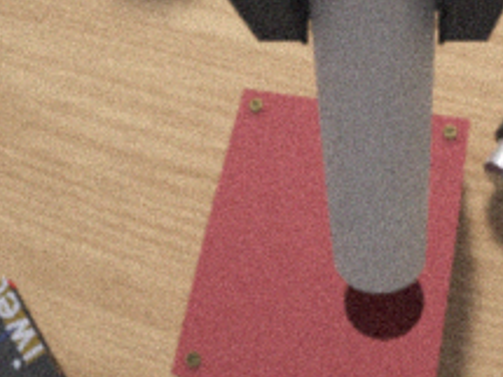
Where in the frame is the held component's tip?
x=379, y=254
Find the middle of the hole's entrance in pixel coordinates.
x=383, y=300
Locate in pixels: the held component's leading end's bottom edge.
x=378, y=292
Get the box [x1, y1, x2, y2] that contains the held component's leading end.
[333, 219, 425, 292]
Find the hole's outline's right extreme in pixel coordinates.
x=424, y=301
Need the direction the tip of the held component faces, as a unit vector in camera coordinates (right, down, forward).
[-0.01, 0.77, 0.64]
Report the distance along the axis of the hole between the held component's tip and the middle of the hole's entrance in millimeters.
Unclear when looking along the axis: about 40 to 62 mm. A look from the side would settle it.
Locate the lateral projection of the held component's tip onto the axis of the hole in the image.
x=377, y=256
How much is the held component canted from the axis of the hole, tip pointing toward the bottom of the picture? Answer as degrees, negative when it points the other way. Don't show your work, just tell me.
+21
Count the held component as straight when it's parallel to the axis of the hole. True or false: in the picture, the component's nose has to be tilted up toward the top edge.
True
